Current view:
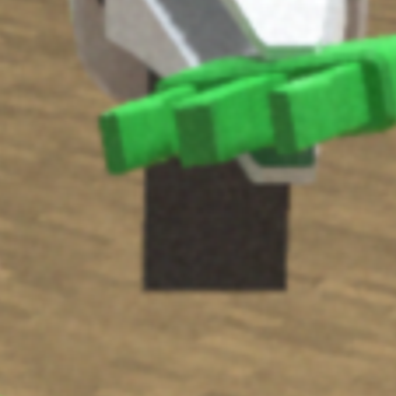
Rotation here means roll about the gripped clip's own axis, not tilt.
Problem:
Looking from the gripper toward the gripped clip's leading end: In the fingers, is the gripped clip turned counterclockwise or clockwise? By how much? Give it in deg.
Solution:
17° clockwise

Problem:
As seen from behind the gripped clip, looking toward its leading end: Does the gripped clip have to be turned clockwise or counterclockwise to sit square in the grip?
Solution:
Counterclockwise

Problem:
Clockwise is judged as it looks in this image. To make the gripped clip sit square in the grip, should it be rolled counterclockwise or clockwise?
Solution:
Clockwise

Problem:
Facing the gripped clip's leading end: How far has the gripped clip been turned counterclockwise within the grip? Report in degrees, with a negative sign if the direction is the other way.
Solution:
17

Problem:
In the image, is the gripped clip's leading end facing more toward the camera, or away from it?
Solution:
Toward
